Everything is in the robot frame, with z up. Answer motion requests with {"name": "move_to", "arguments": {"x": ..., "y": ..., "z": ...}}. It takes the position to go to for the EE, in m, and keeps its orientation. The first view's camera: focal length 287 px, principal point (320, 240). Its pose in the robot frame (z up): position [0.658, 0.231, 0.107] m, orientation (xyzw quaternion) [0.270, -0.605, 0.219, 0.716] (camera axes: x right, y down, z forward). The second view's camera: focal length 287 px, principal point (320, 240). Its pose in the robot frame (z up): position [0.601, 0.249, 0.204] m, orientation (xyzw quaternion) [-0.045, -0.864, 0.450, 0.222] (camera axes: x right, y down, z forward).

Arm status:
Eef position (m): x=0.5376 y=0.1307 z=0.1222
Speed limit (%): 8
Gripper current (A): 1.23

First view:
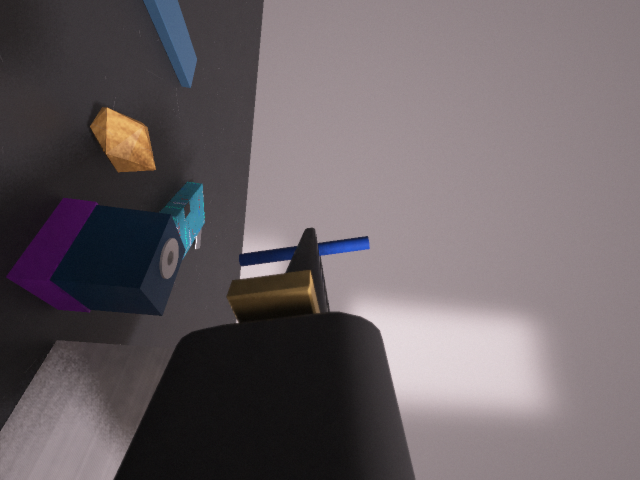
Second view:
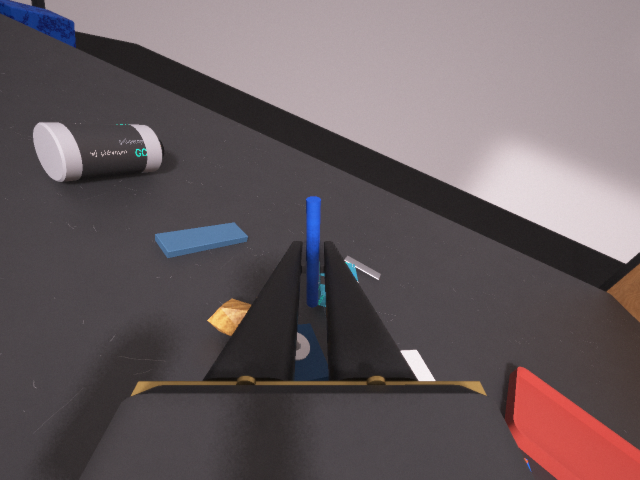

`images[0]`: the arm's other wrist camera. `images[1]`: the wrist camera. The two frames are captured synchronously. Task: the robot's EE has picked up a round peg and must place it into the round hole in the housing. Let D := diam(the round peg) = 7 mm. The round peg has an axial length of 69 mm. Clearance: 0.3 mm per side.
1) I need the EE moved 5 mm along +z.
{"name": "move_to", "arguments": {"x": 0.5376, "y": 0.1307, "z": 0.1272}}
